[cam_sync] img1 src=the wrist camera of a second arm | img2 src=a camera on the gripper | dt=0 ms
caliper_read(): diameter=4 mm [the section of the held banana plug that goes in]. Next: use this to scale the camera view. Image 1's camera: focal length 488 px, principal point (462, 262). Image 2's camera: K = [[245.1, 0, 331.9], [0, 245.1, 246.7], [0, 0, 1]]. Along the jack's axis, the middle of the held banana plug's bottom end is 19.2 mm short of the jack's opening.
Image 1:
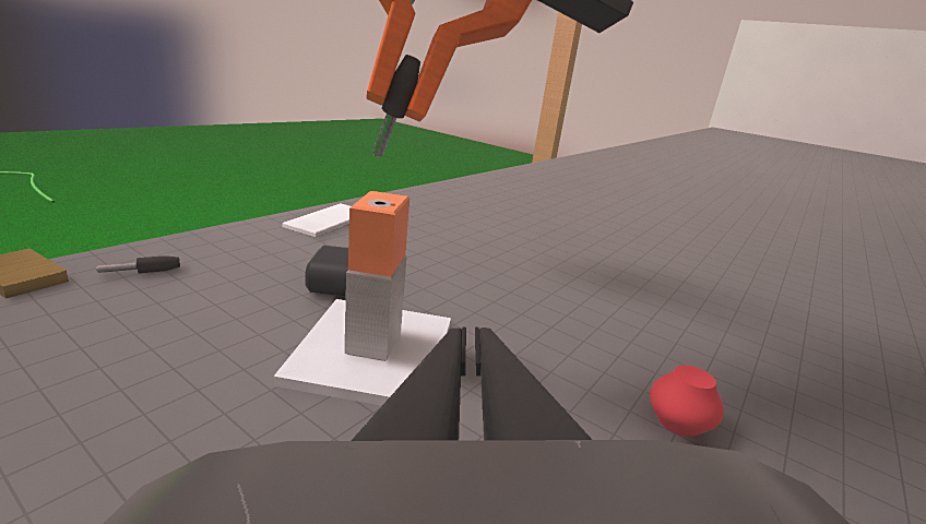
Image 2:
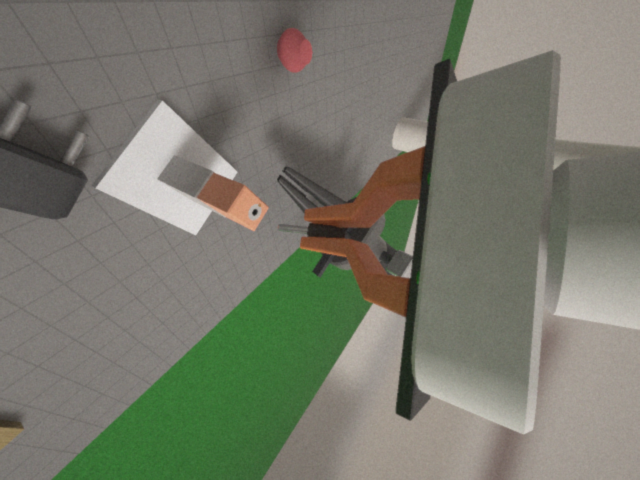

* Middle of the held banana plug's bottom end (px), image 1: (377, 155)
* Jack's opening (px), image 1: (380, 203)
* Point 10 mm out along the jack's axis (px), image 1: (381, 178)
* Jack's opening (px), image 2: (254, 212)
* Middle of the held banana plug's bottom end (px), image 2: (278, 227)
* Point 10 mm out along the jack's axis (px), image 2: (267, 217)
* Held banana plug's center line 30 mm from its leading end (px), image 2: (330, 233)
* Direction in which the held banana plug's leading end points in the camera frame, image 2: [-0.98, -0.12, 0.18]
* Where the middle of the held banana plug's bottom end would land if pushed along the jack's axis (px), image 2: (254, 215)
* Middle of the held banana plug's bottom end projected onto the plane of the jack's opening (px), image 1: (374, 203)
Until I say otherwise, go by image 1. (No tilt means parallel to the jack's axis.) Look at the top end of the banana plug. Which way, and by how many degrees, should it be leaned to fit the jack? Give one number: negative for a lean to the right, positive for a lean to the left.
+16°
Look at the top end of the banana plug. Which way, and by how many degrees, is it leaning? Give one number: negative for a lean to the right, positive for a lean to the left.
-16°
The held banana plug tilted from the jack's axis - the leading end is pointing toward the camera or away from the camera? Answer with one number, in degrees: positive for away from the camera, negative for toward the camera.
15
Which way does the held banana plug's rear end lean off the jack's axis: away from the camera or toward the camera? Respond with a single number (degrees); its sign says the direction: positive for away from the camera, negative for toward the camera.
-15
